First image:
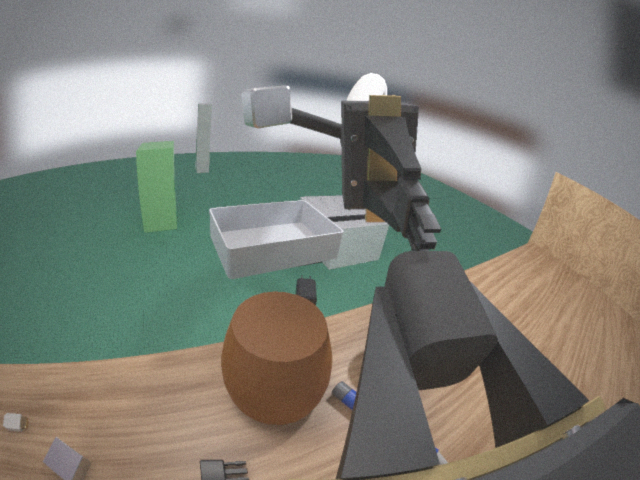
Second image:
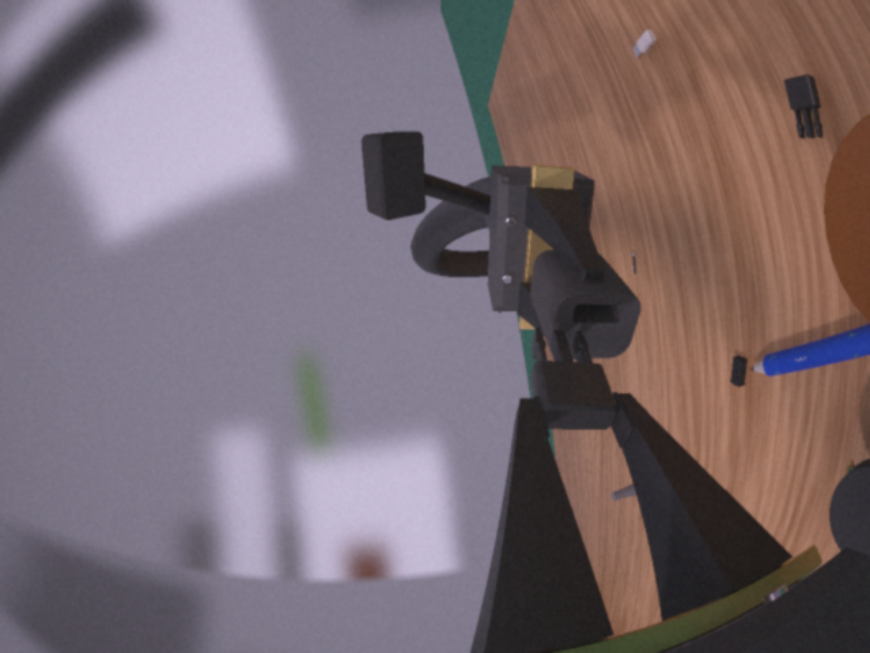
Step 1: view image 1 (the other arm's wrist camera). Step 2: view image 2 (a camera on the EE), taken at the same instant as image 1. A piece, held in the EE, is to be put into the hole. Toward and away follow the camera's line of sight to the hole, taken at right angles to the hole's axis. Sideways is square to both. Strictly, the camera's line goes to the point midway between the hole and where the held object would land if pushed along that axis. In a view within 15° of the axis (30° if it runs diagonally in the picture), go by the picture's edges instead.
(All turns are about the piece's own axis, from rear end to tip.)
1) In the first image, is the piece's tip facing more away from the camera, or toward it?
Toward
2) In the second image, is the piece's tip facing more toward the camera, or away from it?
Away
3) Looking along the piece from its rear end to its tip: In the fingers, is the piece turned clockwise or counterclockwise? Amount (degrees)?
0°
